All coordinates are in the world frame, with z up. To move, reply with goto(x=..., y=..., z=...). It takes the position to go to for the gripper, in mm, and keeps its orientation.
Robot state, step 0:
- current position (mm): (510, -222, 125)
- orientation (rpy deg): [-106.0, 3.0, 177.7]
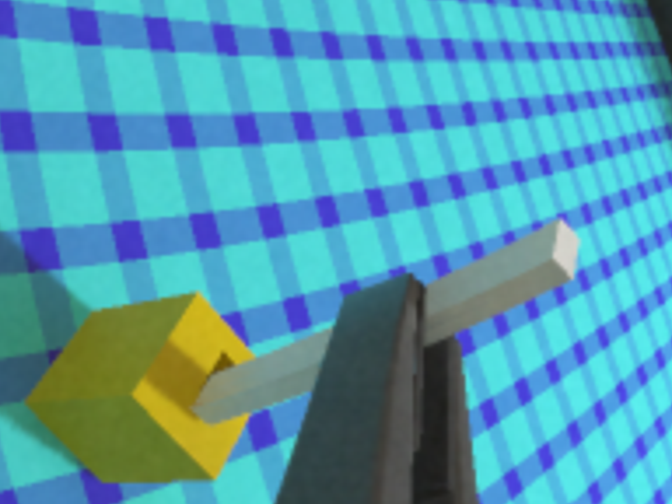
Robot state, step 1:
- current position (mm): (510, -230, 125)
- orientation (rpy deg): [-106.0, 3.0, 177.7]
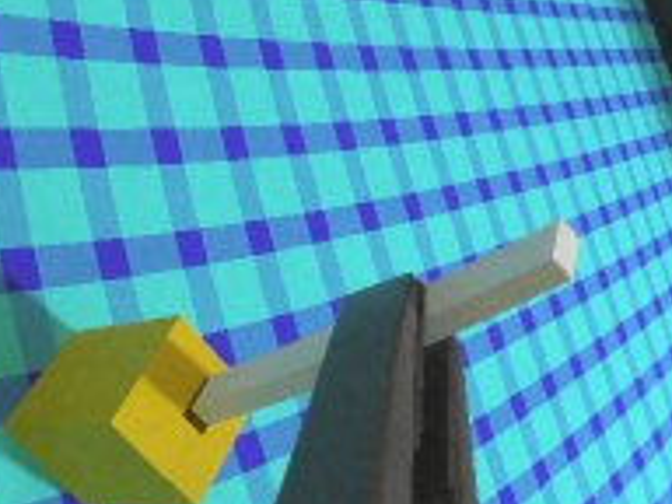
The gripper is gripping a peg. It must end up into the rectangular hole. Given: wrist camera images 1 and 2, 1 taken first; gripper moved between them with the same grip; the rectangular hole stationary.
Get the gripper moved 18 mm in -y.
goto(x=510, y=-248, z=125)
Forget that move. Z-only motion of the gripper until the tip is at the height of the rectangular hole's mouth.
goto(x=510, y=-230, z=124)
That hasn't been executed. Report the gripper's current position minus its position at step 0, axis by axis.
(0, -8, 0)
